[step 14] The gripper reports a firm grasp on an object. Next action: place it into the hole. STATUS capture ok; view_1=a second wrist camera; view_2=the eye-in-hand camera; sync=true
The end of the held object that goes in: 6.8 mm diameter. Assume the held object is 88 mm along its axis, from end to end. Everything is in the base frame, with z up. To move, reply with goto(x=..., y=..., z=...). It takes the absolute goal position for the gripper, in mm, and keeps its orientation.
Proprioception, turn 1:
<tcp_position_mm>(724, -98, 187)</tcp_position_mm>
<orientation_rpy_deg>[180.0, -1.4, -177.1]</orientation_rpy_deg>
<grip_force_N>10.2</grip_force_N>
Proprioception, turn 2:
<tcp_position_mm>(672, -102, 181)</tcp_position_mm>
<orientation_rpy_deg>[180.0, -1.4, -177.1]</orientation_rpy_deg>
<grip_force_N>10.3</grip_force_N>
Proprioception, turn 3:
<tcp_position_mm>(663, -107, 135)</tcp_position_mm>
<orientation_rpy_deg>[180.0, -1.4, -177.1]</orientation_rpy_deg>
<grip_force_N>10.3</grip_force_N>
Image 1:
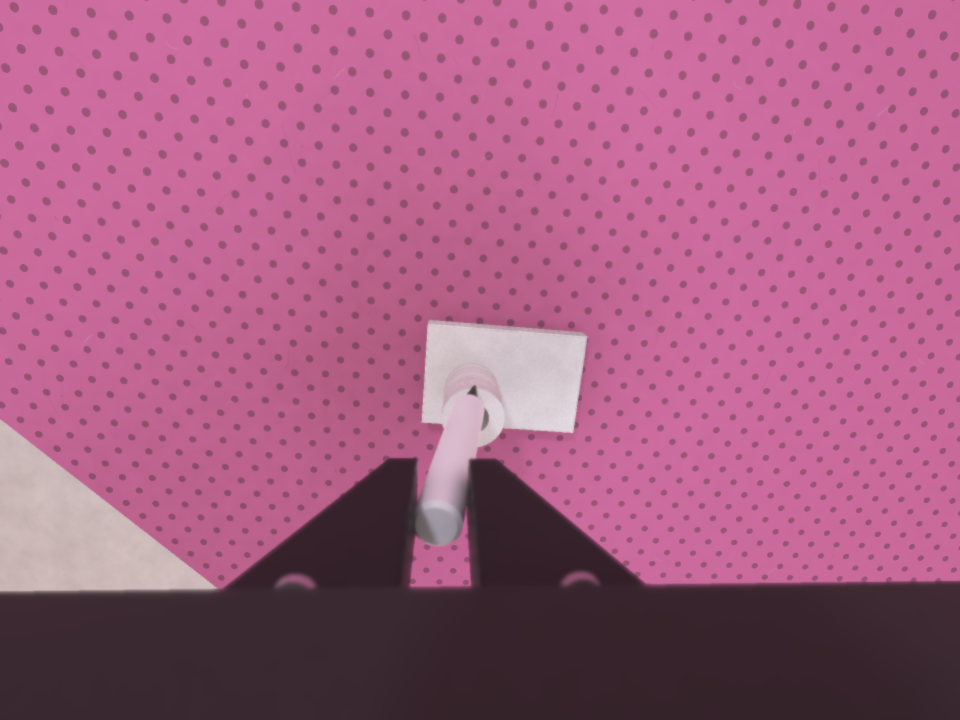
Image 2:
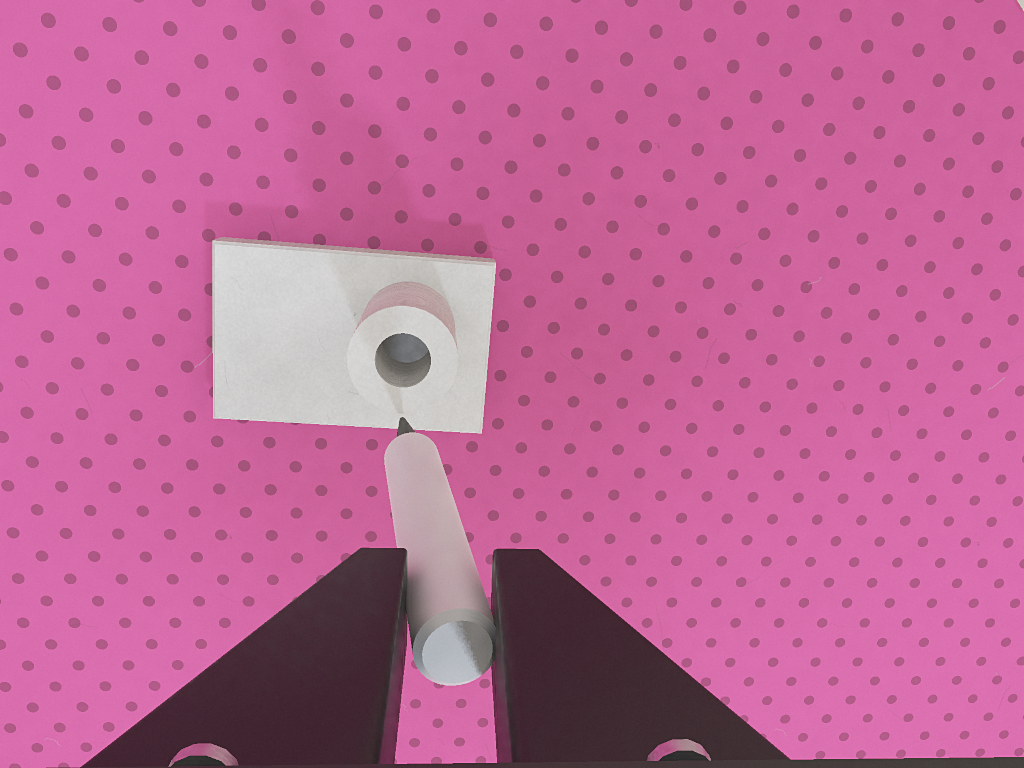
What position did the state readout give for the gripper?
(663, -107, 135)
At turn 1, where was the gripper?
(724, -98, 187)
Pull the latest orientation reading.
[180.0, -1.4, -177.1]
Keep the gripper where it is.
goto(x=663, y=-107, z=135)
